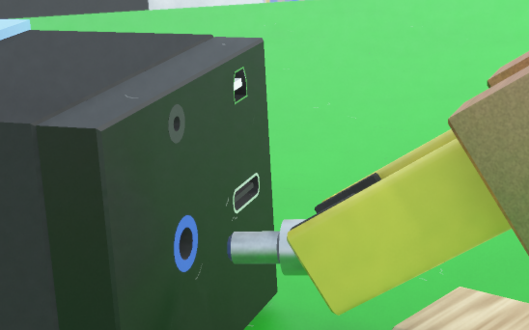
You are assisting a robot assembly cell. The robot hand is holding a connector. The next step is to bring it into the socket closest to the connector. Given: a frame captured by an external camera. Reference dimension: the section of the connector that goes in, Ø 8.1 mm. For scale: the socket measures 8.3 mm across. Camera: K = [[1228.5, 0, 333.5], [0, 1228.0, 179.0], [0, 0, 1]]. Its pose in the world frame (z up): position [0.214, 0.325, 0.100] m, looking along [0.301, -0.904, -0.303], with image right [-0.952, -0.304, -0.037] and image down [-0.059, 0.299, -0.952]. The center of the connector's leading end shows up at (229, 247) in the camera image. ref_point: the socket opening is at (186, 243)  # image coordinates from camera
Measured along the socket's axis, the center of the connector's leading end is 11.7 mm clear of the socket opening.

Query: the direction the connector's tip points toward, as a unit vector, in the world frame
[0.99, 0.15, -0.03]
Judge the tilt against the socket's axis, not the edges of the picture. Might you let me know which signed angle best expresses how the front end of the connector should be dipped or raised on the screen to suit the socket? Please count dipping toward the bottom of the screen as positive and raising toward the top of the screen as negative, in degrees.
-5°
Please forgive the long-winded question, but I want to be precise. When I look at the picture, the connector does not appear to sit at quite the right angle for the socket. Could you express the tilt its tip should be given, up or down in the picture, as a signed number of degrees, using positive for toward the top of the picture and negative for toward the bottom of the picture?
+5°
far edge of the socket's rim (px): (192, 244)
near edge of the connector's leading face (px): (227, 247)
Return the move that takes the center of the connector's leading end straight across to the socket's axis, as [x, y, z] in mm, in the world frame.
[0.0, 0.6, 0.4]
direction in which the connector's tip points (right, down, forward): [-0.99, 0.01, 0.17]
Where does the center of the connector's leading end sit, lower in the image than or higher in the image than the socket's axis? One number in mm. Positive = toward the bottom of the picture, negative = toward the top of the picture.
0.1
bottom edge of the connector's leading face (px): (229, 258)
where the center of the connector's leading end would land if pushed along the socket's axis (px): (187, 244)
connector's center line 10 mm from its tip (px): (269, 247)
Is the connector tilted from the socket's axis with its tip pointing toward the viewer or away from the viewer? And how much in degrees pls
toward, 8 degrees
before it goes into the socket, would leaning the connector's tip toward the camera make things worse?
yes
